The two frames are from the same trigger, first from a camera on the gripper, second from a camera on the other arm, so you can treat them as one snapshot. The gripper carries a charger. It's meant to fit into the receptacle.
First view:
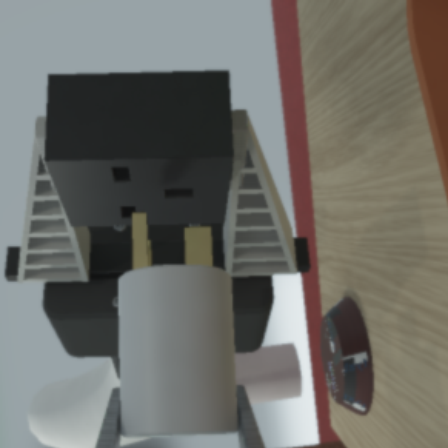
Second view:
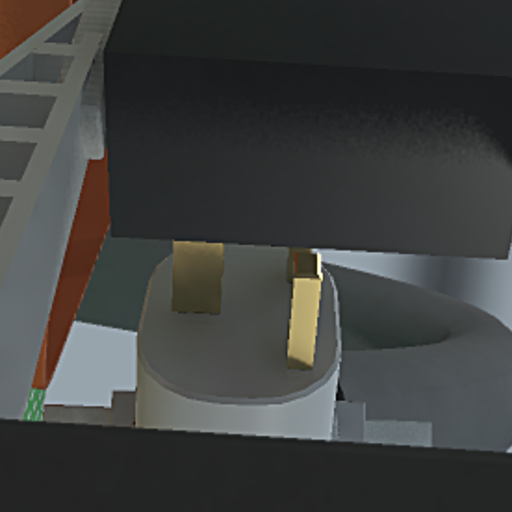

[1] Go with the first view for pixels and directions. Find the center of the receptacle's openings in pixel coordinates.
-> (155, 194)
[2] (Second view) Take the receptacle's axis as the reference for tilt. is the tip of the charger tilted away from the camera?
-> yes
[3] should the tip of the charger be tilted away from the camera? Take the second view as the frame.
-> no
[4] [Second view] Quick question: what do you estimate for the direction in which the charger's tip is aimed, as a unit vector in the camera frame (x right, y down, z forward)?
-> [0.07, -0.91, -0.40]
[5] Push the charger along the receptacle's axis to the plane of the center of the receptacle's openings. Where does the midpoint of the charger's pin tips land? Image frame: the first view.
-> (172, 192)
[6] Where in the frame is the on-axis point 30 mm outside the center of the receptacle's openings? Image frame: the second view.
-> (274, 303)
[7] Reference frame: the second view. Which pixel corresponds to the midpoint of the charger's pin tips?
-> (247, 219)
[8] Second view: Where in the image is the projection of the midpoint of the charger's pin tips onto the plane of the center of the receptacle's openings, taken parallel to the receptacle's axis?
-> (250, 156)
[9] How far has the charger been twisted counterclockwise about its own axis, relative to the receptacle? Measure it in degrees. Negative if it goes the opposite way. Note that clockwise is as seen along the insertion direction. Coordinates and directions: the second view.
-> -0.5
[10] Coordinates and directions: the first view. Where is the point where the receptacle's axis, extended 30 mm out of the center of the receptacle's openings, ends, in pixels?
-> (156, 283)
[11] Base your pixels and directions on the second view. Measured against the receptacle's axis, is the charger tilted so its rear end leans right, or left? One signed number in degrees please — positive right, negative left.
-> -0.5
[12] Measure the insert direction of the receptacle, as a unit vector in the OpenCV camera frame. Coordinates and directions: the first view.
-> [-0.02, -0.97, 0.25]
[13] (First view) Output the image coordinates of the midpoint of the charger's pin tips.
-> (173, 228)
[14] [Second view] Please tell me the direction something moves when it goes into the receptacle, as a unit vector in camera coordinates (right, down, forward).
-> [0.06, -0.86, -0.51]
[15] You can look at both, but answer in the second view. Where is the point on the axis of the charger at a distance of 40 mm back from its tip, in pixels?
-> (235, 411)
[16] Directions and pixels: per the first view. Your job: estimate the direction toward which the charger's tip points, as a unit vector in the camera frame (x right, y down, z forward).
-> [-0.03, -0.99, 0.13]
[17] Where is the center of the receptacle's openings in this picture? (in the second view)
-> (285, 160)
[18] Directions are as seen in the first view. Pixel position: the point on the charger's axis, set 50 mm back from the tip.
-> (178, 390)
